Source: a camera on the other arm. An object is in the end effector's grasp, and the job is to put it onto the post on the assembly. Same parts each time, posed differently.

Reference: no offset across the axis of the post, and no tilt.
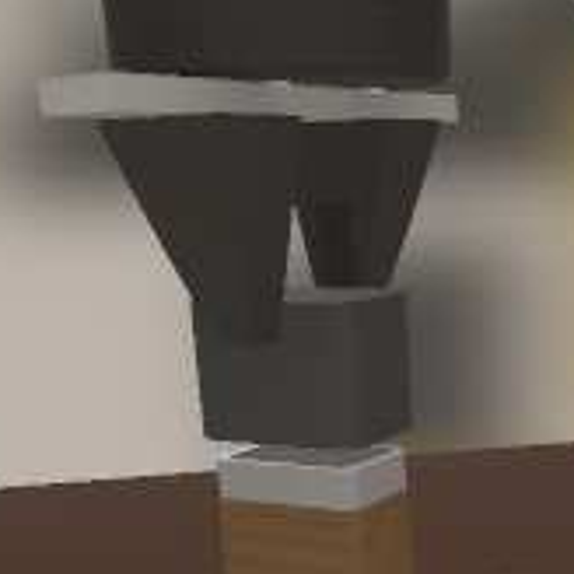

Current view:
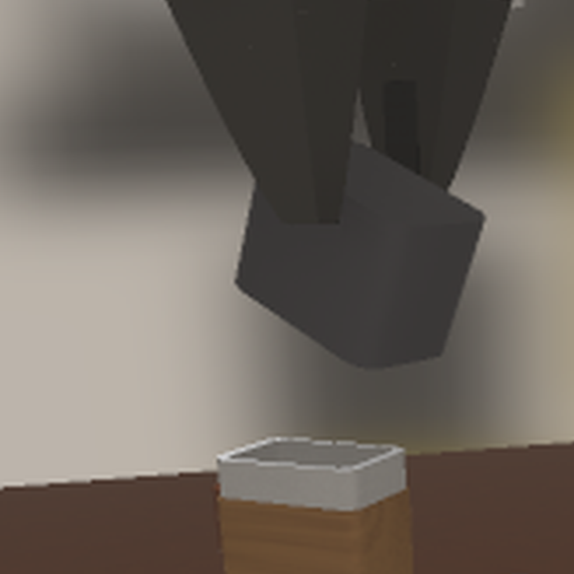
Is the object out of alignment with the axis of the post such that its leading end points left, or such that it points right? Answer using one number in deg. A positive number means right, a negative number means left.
-17

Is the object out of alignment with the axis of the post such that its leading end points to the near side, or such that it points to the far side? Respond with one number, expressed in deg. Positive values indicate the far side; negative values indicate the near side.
17

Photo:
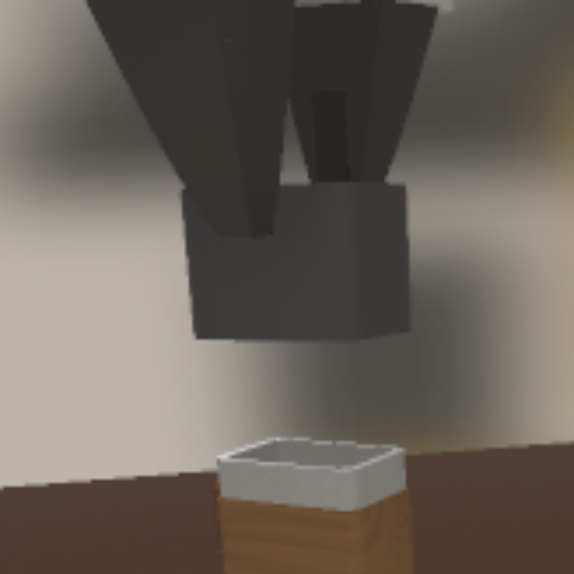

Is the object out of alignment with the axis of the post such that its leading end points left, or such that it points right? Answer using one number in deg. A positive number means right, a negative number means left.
0

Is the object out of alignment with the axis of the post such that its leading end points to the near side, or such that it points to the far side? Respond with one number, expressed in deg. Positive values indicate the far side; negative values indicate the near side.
-2

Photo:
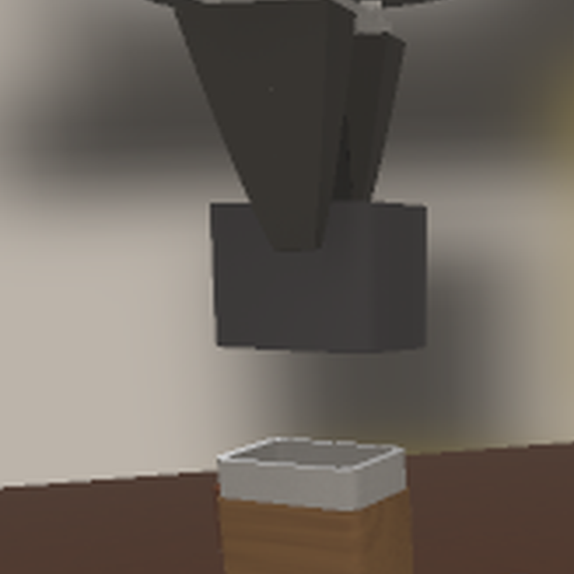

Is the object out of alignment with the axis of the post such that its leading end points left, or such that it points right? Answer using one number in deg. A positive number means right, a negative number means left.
-3

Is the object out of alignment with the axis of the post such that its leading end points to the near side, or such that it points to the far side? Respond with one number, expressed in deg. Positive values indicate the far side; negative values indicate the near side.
-4

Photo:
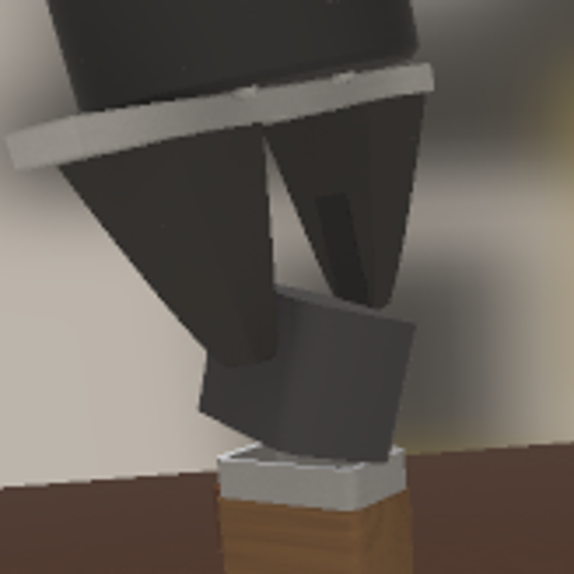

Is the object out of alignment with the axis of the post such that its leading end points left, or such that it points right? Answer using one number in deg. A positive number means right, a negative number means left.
-15

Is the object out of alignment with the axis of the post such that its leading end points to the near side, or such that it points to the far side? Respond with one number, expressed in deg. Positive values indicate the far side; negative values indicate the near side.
-2

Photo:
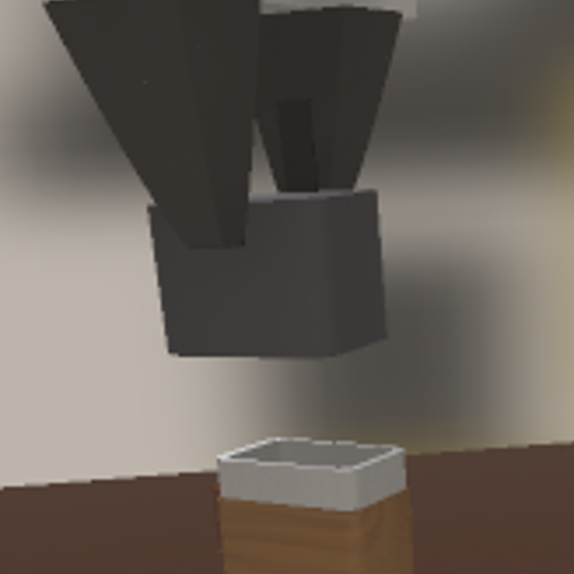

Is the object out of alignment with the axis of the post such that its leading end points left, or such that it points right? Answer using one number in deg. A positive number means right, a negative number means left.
2

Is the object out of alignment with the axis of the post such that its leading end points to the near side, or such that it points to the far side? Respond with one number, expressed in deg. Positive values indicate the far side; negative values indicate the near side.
1

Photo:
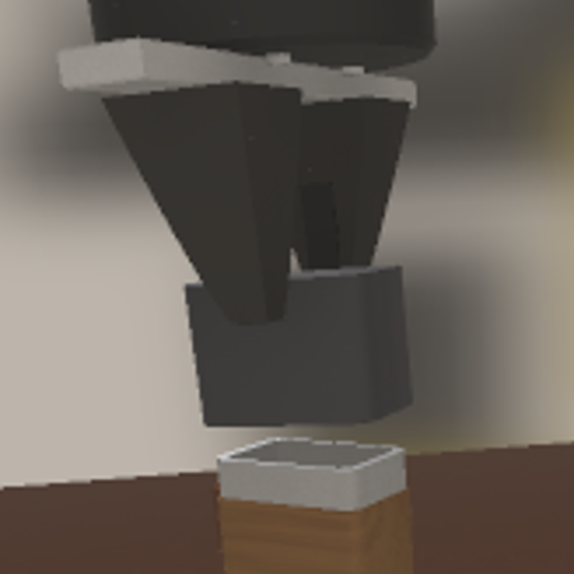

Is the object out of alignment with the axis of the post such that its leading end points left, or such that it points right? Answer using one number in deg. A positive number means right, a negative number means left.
2

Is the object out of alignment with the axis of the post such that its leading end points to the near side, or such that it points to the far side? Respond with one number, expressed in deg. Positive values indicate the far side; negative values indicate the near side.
-2

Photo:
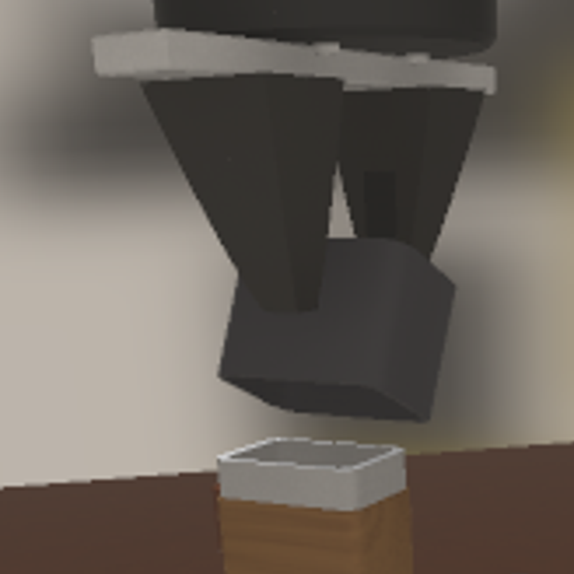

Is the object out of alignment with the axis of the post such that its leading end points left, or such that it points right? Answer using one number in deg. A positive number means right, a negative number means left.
-15

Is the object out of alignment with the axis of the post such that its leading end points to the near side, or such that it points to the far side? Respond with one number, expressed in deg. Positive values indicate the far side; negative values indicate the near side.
-22
